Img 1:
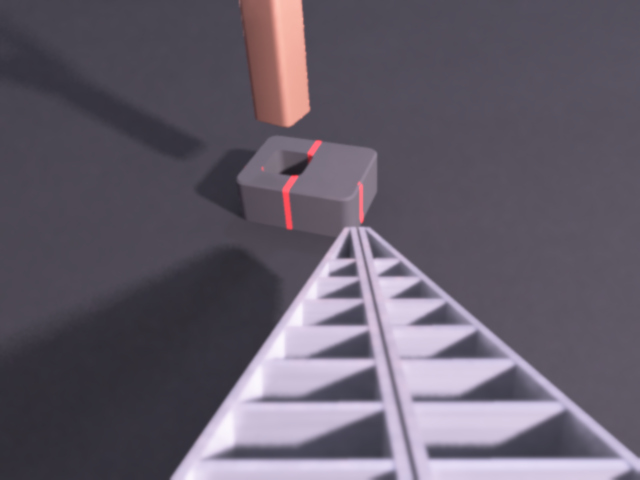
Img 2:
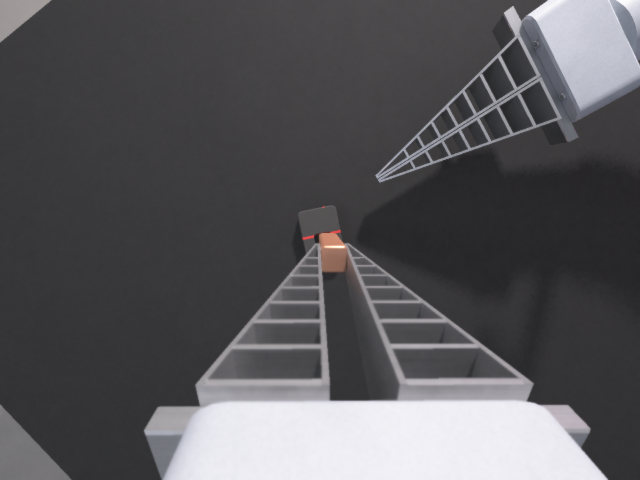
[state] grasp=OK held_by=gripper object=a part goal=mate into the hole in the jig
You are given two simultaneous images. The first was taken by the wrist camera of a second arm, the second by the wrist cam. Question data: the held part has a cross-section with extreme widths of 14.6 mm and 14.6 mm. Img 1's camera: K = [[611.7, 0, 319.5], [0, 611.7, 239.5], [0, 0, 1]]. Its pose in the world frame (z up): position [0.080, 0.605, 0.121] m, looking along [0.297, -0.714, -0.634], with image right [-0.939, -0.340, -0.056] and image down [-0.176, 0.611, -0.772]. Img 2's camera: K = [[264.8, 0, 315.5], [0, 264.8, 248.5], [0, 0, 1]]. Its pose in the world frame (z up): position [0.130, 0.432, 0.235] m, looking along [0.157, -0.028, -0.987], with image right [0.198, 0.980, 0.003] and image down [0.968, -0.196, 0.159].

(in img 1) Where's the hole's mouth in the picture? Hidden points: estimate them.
(287, 162)
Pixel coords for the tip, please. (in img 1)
(282, 115)
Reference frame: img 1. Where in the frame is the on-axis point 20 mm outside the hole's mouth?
(282, 112)
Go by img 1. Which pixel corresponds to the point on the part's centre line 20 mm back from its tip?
(276, 58)
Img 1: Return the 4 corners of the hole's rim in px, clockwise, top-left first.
(276, 149), (315, 154), (299, 177), (259, 171)
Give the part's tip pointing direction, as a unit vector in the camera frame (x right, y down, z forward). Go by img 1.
[0.06, 0.77, 0.63]
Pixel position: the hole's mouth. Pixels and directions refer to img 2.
(323, 241)
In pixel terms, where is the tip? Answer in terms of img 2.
(327, 242)
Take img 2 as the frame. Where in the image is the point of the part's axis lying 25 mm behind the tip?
(329, 246)
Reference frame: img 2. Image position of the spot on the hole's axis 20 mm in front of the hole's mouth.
(324, 244)
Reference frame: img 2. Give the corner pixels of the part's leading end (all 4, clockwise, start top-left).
(319, 234), (336, 233), (336, 250), (319, 250)
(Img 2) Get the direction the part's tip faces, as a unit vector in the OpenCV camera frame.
[0.00, -0.16, 0.99]
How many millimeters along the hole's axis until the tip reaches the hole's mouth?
21 mm
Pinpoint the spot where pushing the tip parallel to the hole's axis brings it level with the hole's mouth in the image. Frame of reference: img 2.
(326, 239)
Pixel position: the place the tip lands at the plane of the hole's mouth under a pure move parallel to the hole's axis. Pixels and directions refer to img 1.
(288, 167)
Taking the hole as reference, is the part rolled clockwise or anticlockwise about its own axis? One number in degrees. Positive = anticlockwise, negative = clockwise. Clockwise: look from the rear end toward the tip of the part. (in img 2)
-11.3
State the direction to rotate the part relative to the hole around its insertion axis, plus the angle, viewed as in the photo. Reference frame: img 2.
counterclockwise, 11.3°
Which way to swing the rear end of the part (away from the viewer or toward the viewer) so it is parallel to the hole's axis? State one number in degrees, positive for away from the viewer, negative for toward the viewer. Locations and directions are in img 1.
0.0
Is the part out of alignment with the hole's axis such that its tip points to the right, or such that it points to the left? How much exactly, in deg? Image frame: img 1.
0.0 deg
